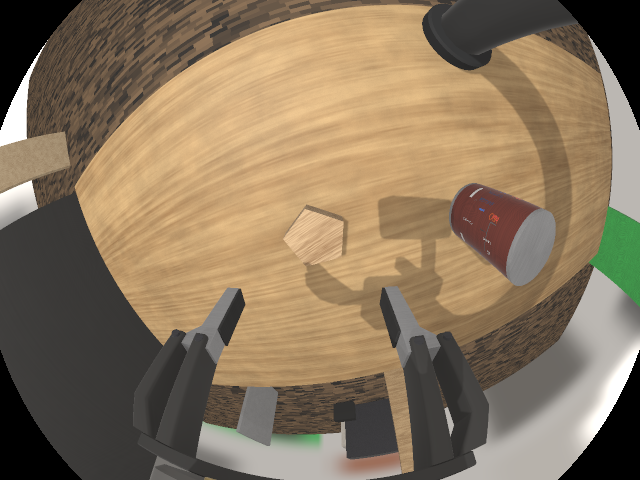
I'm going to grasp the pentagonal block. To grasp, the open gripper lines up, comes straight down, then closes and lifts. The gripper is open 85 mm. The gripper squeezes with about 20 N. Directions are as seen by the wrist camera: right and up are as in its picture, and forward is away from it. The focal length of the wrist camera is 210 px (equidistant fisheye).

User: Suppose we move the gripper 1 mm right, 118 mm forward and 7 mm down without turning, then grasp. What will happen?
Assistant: The fingers miss it, and close on air.

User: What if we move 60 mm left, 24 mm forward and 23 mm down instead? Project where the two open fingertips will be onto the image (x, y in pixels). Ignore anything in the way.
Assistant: [191, 310] and [287, 318]

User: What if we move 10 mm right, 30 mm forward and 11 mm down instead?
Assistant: [270, 300] and [381, 298]
